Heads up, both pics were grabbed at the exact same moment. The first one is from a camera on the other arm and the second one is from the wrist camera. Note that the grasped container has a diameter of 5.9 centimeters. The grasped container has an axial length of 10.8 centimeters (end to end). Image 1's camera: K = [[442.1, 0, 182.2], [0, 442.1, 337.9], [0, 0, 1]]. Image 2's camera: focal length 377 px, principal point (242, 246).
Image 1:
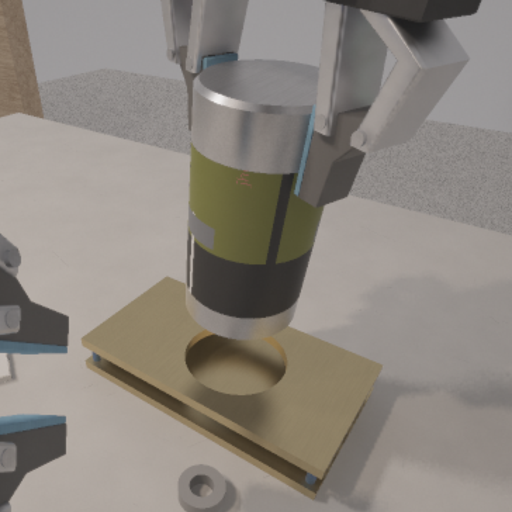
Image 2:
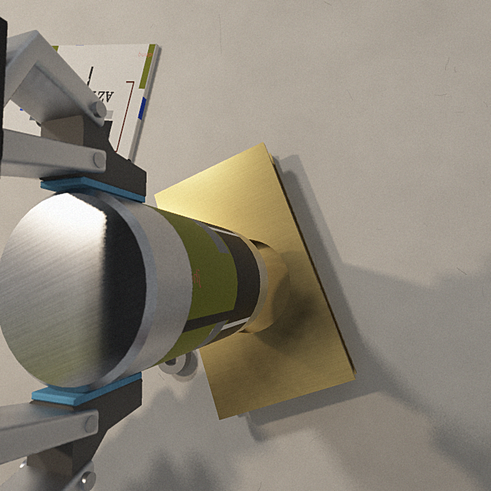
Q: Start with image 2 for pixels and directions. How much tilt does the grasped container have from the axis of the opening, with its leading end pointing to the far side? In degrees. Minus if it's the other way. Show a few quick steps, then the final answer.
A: Leading end at (218, 281)
50 mm back along its center line: (171, 283)
If it were straight, that would be at (174, 274)
The difference has a component of 1.6 px to the far side
At about 2.06 px/mm, that's 1.6 / 2.06 = 0.8 mm
Its back end leans asin(0.8 / 50) = 1° that way, so its leading end points to the near side
Answer: -1
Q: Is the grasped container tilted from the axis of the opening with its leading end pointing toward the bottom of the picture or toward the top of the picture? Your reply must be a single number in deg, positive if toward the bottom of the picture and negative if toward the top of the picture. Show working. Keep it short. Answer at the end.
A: Leading end at (218, 281)
50 mm back along its center line: (171, 283)
If it were straight, that would be at (174, 274)
The difference has a component of 9.6 px toward the bottom of the picture
At about 2.34 px/mm, that's 9.6 / 2.34 = 4.1 mm
Its back end leans asin(4.1 / 50) = 5° that way, so its leading end points toward the top of the picture
Answer: -5
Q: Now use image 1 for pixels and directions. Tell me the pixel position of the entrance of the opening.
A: (235, 356)
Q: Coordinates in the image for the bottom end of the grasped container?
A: (239, 303)
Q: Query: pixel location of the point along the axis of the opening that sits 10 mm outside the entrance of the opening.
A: (237, 344)
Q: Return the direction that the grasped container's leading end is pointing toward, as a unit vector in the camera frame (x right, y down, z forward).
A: [-0.02, 0.70, 0.71]
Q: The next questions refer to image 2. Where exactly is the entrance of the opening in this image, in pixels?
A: (243, 285)
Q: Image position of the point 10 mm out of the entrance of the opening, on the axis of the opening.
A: (238, 284)
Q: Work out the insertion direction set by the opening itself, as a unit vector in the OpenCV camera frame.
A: [0.32, 0.15, 0.94]
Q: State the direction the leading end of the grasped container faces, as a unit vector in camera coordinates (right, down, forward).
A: [0.34, 0.07, 0.94]
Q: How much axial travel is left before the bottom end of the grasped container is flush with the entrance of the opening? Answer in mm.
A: 40.4 mm
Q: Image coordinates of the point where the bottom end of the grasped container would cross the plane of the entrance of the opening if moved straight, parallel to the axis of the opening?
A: (241, 285)
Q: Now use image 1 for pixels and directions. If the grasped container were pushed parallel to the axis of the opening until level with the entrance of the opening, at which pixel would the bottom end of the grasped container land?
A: (233, 357)
